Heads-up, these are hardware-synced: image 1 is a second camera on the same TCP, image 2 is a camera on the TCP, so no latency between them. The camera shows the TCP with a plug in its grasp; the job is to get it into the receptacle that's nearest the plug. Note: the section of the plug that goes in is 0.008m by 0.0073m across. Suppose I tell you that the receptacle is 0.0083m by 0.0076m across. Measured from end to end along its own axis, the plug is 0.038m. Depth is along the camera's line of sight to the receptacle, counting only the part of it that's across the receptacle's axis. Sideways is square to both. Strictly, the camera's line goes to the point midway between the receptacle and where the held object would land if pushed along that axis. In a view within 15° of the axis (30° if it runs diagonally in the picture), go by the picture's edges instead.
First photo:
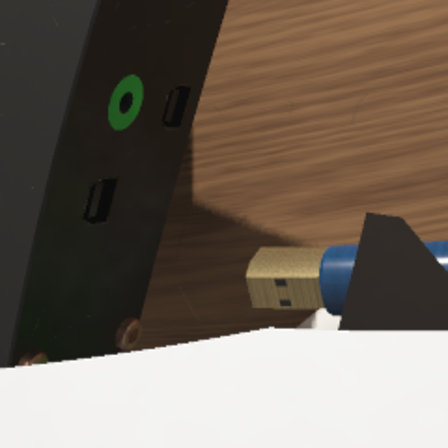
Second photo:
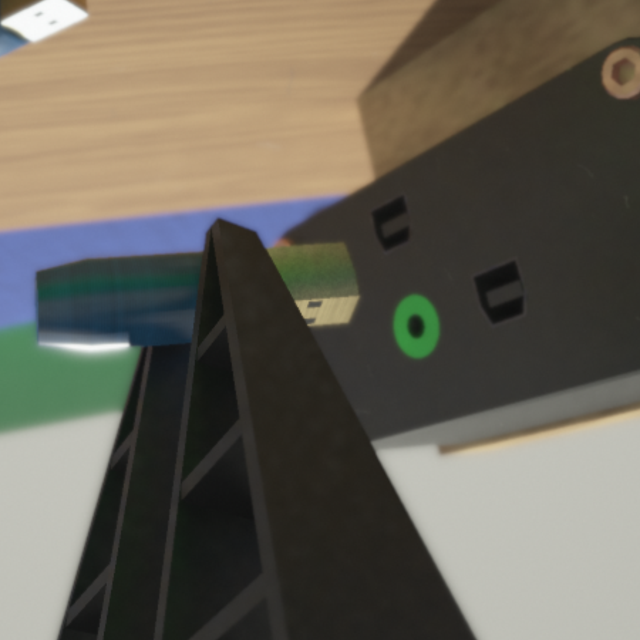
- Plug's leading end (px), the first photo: (256, 280)
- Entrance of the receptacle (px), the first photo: (99, 201)
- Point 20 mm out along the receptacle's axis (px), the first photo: (197, 245)
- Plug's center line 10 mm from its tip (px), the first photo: (317, 280)
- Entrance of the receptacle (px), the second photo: (501, 293)
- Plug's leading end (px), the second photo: (346, 285)
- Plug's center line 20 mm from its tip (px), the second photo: (191, 296)
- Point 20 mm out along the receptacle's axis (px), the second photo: (401, 290)
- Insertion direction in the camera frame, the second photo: [0.83, 0.12, 0.54]
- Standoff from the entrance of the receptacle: 31.1 mm
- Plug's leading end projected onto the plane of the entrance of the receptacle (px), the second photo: (509, 290)
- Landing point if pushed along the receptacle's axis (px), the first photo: (97, 210)
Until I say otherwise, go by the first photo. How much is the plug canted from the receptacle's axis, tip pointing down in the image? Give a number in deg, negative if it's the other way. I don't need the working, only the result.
+20
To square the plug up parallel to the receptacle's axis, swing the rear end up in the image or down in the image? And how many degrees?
20 deg down
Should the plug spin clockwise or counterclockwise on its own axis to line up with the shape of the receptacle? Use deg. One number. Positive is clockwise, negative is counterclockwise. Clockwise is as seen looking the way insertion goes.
+20
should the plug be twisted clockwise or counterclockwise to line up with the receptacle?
clockwise
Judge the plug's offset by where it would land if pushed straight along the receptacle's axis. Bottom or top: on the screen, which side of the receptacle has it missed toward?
bottom
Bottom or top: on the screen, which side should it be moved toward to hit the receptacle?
top
